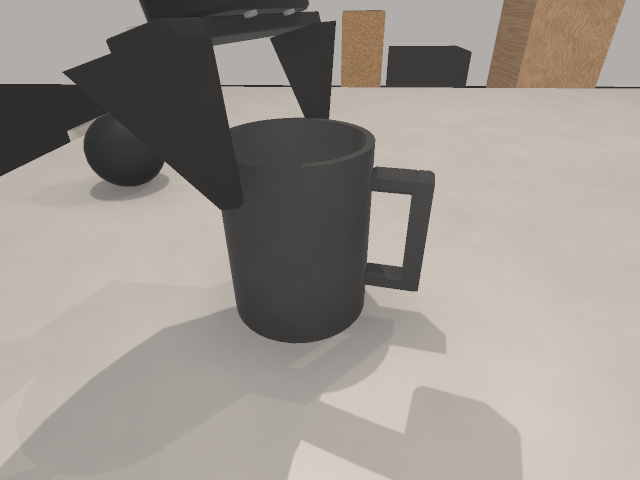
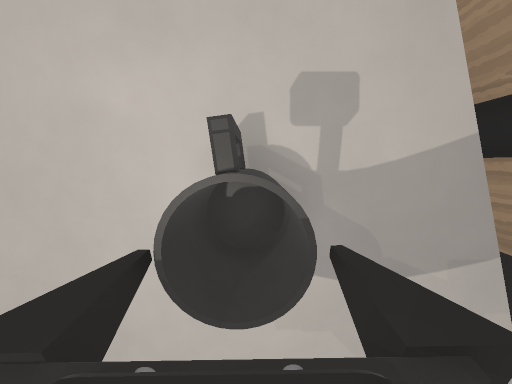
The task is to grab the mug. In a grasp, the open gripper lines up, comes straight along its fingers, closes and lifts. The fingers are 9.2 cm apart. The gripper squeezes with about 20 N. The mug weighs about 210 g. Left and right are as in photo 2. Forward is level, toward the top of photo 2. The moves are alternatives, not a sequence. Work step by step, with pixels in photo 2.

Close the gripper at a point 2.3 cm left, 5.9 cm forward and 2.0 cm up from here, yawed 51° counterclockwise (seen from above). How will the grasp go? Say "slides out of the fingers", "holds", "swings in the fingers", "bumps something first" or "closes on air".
Open fingertips: (111, 219) and (247, 24)
Their height above the table: 10.0 cm
Way in: clear.
Between the pads: nothing. They close 2.4 cm to the side of it.
Answer: closes on air

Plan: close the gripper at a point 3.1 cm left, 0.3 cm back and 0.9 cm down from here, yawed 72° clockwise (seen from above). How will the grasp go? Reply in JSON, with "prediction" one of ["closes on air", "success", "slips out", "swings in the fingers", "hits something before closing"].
Open fingertips: (154, 172) and (214, 321)
Their height above the table: 7.1 cm
Way in: clear.
The fingers overlap it by 2.3 cm from their tips.
They meet a corner or a slope.
That's too steep for friction to hold.
Answer: {"prediction": "slips out"}

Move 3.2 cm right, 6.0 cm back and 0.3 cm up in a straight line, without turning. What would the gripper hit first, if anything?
Path of the gripper's tip: (240, 252) to (300, 361)
Height above the table: 8.1 cm to 8.3 cm
Nothing is in the way.
Answer: Nothing

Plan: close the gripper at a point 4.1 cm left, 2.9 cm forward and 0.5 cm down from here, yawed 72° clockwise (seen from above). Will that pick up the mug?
Open fingertips: (126, 106) and (193, 272)
Their height above the table: 7.6 cm
Way in: a finger hits the mug at (170, 295).
Answer: No.

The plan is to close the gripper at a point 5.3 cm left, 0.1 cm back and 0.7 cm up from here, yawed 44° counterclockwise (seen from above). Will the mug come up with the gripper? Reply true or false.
Open fingertips: (70, 320) and (192, 191)
Their height above the table: 8.7 cm
Way in: a finger hits the mug at (199, 189).
Answer: false

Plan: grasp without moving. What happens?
Open fingertips: (150, 254) and (330, 250)
Their height above the table: 8.1 cm
Way in: clear.
The fingers overlap it by 1.4 cm from their tips.
Width at the pads: 7.2 cm
Once gripped, the pads press on it head-on.
Weight: about 210 g
Center of mass: (241, 214)
The pads can hold that.
Answer: It's held firmly, and lifts cleanly.

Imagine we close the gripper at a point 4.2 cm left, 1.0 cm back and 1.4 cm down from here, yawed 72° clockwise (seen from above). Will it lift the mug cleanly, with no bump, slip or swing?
Open fingertips: (138, 183) and (198, 325)
Their height above the table: 6.7 cm
Way in: clear.
Between the pads: nothing. They close 0.3 cm to the side of it.
Answer: No

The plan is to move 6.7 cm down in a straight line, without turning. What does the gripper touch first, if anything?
Path of the gripper's tip: (240, 252) to (246, 218)
Height above the table: 8.1 cm to 1.4 cm
After 3.9 cm, the body of the gripper hits the mug at (276, 310).
Answer: The mug
